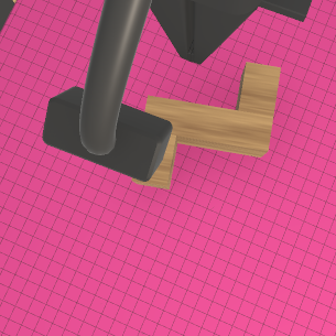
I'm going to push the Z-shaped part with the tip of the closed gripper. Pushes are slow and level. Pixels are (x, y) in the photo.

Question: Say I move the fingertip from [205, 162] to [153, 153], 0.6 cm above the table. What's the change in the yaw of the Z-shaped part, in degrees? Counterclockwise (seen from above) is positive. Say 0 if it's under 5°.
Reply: -15
